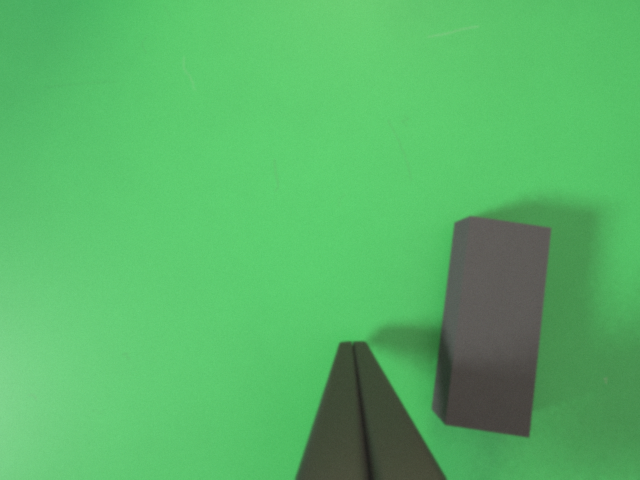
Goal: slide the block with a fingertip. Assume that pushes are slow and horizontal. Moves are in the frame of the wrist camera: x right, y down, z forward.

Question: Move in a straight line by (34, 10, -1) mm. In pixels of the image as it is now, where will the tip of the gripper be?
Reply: (470, 380)

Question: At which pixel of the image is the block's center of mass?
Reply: (489, 322)

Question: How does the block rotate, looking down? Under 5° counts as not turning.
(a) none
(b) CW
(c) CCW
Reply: c

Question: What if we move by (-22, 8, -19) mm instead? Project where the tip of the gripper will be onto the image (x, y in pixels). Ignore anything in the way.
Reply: (269, 395)
